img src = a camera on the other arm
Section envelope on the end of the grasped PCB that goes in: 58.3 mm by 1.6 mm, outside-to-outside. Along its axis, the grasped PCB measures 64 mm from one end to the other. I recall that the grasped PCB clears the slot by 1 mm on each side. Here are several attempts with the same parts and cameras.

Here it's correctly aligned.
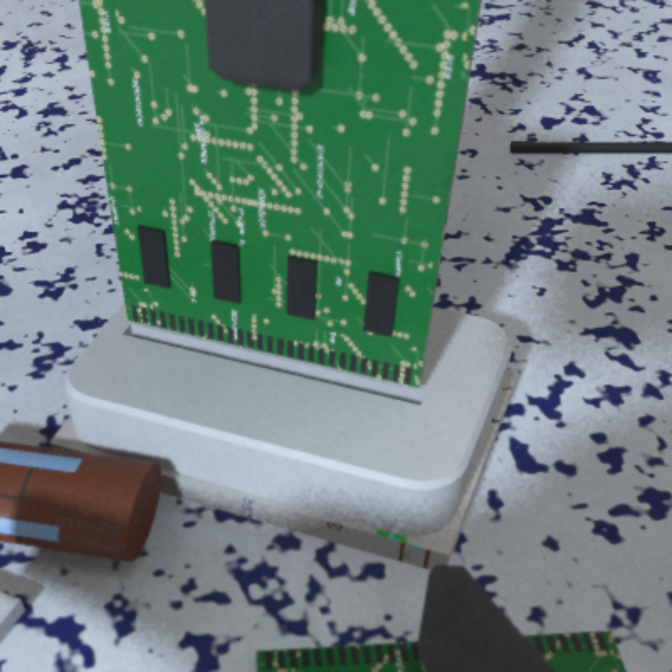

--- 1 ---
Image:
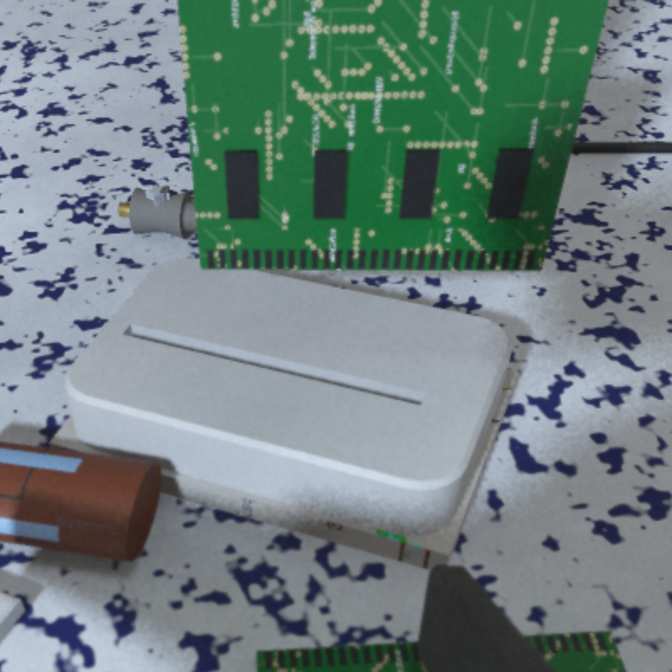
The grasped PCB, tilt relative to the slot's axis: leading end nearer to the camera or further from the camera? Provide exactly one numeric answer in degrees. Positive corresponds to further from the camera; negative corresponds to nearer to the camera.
0
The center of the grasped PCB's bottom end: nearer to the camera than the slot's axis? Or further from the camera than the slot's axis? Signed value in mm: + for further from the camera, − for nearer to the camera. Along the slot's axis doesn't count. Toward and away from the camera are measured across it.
+2.7
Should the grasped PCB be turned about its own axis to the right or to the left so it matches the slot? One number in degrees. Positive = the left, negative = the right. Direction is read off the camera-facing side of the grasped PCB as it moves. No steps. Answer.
+18
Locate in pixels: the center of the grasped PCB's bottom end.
[367, 268]
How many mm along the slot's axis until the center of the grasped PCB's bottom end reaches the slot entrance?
18.0 mm

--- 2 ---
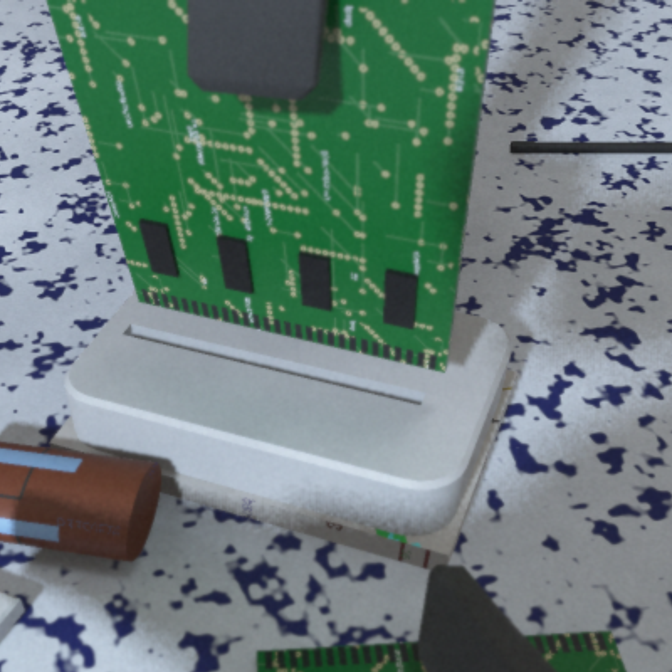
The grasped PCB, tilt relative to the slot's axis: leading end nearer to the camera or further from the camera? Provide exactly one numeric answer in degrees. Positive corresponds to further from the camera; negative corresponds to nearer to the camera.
+13
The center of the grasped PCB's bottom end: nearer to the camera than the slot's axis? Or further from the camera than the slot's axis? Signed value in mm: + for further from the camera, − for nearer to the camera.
-3.5
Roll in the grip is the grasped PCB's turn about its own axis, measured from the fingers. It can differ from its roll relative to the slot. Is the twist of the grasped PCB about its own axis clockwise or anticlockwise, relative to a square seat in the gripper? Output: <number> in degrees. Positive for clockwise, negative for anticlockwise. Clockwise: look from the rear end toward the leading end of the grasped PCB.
+14
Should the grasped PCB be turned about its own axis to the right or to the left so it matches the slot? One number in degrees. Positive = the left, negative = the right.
0
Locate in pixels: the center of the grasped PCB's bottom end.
[286, 333]
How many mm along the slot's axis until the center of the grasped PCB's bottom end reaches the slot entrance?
8.9 mm

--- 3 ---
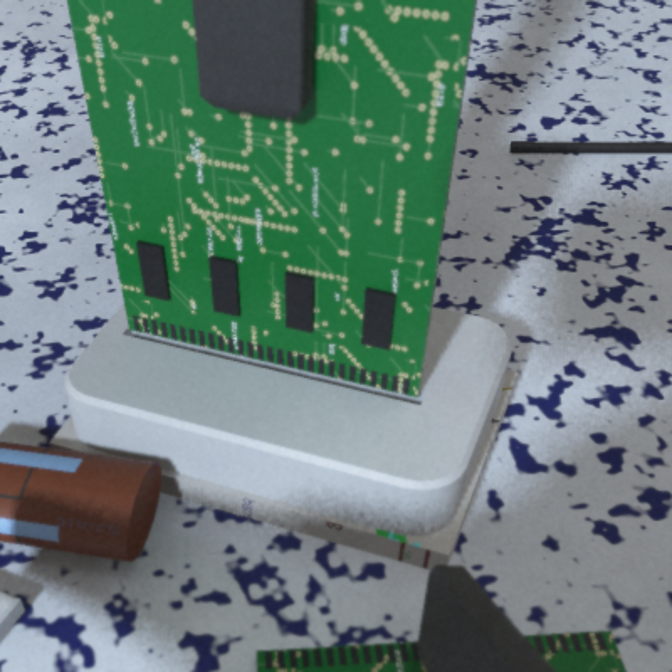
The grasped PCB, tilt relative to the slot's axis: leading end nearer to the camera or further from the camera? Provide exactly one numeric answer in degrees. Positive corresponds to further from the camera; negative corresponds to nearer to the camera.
+3
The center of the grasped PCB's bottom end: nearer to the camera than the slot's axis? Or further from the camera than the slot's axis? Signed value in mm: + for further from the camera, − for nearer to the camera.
+0.1
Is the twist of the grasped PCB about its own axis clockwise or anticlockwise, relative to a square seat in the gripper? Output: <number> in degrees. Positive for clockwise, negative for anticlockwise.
0
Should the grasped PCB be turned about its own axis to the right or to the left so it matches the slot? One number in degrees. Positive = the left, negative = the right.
0
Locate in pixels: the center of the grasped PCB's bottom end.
[268, 360]
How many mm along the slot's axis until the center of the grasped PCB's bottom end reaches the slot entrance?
0.4 mm

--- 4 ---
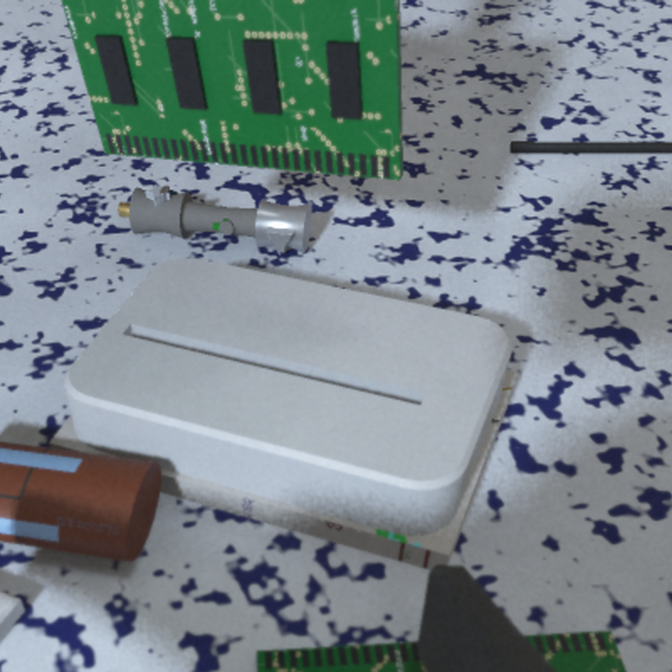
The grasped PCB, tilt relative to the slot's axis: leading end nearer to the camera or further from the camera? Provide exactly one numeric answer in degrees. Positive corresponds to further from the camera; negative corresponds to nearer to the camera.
+1
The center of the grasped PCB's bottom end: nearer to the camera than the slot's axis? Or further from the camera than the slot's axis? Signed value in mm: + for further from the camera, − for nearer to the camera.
+18.2
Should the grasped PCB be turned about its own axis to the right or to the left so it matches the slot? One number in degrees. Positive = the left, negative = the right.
-4
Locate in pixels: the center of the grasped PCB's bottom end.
[243, 164]
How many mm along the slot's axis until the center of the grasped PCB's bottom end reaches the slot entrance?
28.5 mm

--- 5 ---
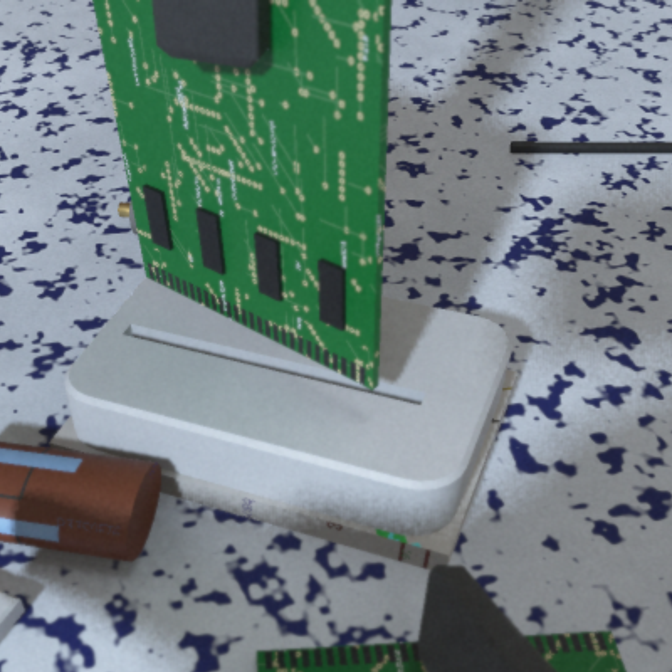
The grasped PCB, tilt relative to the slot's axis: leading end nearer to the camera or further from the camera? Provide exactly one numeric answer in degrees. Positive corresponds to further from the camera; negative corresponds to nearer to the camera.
-1
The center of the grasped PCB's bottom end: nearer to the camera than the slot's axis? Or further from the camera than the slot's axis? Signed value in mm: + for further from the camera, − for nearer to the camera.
+2.8
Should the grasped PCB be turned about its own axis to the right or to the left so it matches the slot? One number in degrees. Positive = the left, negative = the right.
-21
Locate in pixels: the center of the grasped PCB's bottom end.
[252, 327]
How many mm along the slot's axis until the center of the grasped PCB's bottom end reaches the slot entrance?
5.7 mm

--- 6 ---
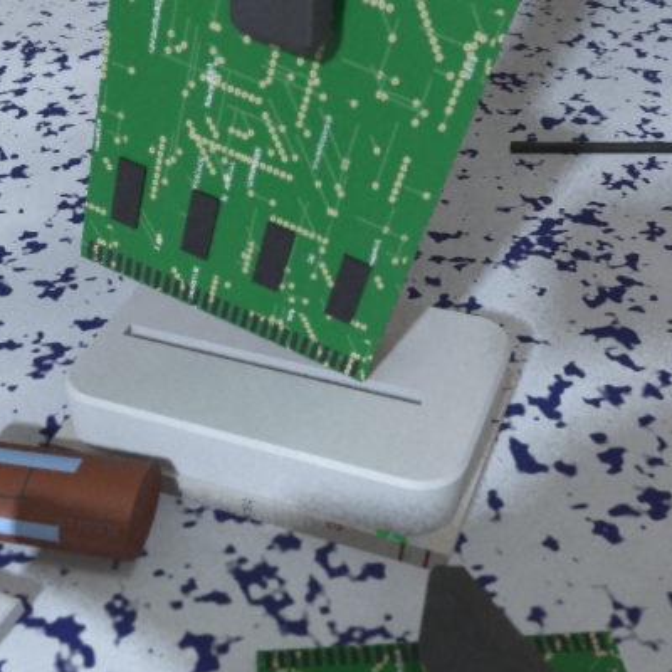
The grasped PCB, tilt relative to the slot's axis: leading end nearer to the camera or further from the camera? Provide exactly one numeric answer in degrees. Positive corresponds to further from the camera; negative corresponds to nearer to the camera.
-3
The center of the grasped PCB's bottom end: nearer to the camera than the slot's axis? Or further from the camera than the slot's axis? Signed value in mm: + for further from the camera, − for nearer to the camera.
+4.3
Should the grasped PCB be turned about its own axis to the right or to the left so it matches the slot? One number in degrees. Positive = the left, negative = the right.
0
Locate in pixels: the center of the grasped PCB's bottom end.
[220, 317]
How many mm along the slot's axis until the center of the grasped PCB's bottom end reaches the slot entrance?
7.3 mm

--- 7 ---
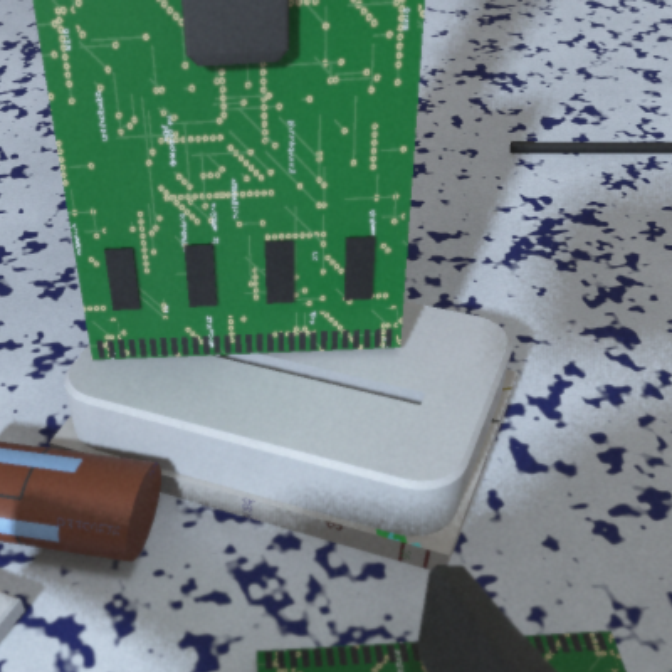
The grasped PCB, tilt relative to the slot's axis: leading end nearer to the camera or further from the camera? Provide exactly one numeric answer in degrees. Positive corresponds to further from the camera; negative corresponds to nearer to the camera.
-12
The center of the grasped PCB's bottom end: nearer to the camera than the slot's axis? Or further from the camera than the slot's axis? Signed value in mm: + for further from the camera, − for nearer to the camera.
+2.0
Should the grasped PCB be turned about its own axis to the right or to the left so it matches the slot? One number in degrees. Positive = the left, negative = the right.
+23
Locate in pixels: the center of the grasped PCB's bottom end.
[244, 352]
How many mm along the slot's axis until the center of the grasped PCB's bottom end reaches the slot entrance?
0.8 mm
